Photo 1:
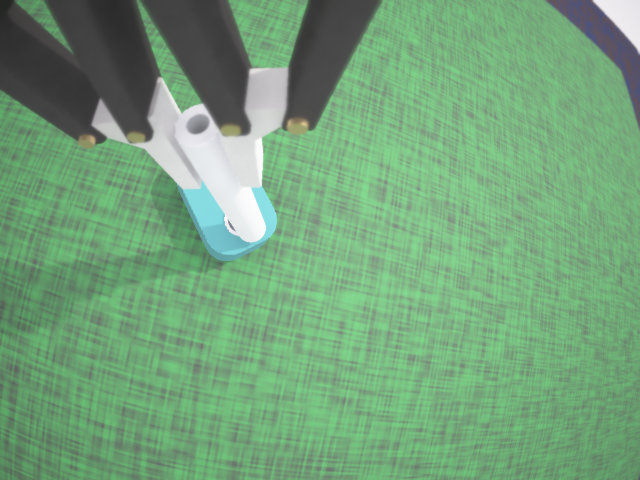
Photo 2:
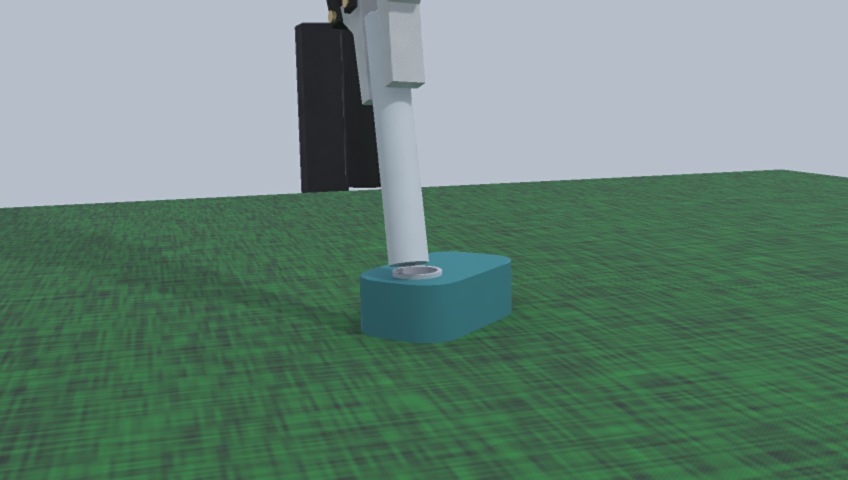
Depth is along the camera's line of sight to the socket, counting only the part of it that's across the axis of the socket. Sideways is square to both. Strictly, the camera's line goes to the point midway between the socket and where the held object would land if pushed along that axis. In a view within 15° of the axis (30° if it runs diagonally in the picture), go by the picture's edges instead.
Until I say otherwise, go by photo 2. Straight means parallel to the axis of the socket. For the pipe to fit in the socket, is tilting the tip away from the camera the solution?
Yes
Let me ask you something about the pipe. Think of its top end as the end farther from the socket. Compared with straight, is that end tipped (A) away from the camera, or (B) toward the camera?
A
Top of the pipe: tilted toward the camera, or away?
Away
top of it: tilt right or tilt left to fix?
right
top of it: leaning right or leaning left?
left
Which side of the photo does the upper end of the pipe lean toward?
The left.
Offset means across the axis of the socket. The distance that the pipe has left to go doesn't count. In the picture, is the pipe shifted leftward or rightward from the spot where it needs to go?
It's shifted leftward.
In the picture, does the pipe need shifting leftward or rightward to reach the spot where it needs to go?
It needs shifting rightward.
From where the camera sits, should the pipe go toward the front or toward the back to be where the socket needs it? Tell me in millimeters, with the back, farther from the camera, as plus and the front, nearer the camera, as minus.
+6.5 mm
